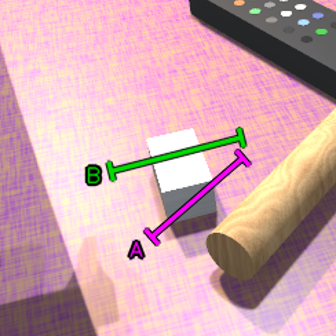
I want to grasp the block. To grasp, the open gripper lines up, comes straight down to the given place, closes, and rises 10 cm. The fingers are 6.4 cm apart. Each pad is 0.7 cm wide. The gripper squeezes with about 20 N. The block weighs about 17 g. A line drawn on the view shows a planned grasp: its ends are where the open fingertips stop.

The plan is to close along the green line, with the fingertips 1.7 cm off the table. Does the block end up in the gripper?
Yes.
